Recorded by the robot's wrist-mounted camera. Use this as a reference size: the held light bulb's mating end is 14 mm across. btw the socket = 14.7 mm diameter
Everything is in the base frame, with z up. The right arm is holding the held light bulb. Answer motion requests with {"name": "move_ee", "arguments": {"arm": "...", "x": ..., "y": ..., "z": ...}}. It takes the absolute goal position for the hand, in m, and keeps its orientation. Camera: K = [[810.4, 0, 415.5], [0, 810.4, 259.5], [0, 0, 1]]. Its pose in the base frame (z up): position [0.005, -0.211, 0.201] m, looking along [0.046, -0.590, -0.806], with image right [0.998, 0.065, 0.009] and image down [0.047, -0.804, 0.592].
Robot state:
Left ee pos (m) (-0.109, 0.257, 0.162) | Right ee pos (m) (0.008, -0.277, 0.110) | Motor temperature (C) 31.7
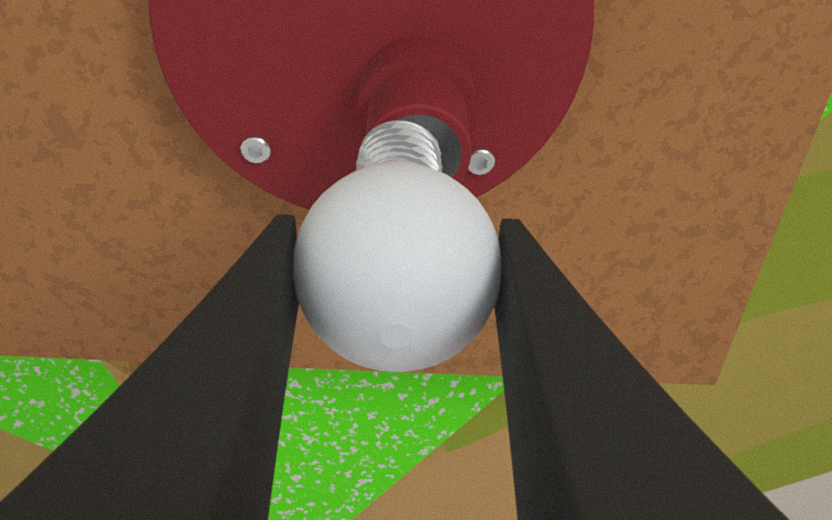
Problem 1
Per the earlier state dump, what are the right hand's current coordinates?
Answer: (0.008, -0.277, 0.110)
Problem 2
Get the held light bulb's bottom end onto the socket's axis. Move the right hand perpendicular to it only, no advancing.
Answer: {"name": "move_ee", "arguments": {"arm": "right", "x": 0.011, "y": -0.277, "z": 0.110}}
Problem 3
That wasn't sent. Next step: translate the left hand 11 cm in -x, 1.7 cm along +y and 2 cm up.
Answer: {"name": "move_ee", "arguments": {"arm": "left", "x": -0.219, "y": 0.274, "z": 0.182}}
